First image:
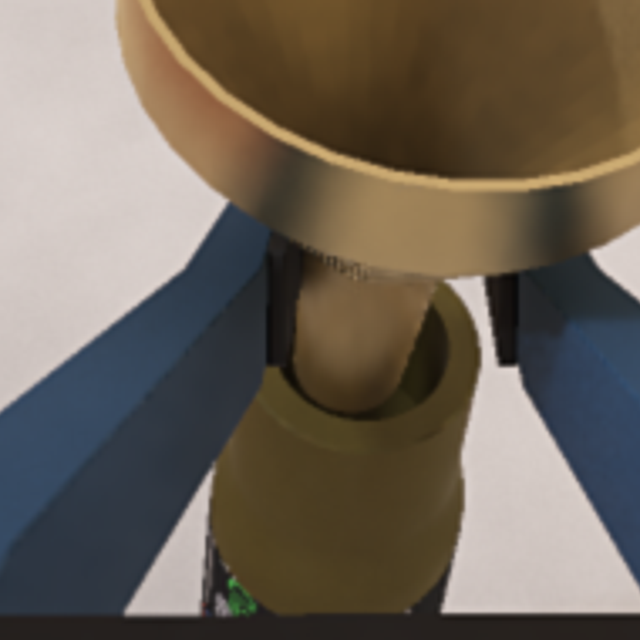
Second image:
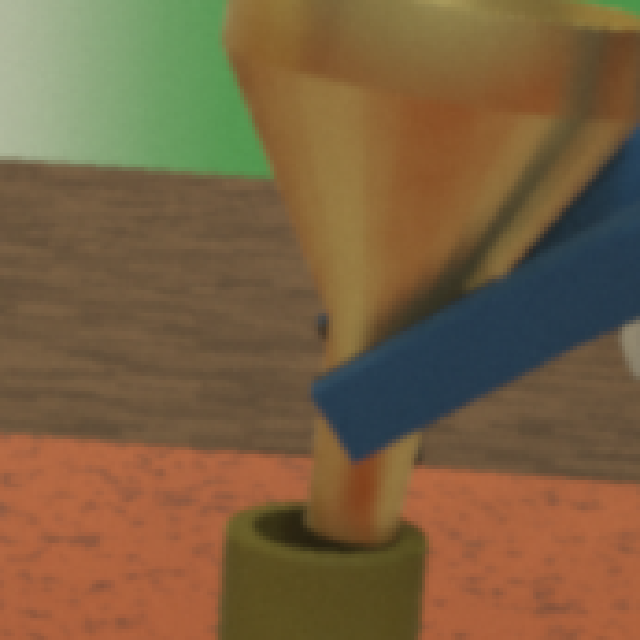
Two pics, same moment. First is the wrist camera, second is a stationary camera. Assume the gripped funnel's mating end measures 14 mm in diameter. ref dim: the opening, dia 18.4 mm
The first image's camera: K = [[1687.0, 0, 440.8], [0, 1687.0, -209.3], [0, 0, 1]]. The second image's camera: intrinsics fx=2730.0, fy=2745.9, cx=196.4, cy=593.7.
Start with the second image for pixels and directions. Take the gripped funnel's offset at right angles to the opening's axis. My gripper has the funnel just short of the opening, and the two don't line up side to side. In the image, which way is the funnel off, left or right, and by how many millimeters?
Right, 3 mm
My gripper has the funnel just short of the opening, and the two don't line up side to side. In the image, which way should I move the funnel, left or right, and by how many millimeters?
Left, 3 mm
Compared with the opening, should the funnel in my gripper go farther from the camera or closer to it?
It should go farther from the camera.
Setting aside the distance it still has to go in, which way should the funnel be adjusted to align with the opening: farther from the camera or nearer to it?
Farther
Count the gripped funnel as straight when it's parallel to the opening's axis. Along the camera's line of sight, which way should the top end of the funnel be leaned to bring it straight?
Toward the camera
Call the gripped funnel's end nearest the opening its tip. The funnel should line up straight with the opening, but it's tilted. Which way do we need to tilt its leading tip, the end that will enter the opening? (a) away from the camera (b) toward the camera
a
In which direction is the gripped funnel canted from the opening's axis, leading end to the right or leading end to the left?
left
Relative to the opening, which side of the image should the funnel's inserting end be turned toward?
Right
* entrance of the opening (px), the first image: (361, 342)
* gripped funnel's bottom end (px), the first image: (348, 360)
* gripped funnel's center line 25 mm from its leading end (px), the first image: (380, 219)
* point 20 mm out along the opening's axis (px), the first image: (381, 215)
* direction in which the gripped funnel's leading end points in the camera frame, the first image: [-0.15, 0.74, 0.65]
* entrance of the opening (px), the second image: (326, 530)
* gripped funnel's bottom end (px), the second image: (350, 529)
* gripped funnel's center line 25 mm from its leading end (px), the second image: (386, 329)
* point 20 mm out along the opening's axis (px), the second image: (340, 370)
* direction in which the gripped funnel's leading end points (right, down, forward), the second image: [-0.16, 0.94, 0.29]
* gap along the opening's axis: 1 mm
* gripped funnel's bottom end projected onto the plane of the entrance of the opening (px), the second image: (349, 535)
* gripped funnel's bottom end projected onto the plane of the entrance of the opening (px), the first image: (347, 365)
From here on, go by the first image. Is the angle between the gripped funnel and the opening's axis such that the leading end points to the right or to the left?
left
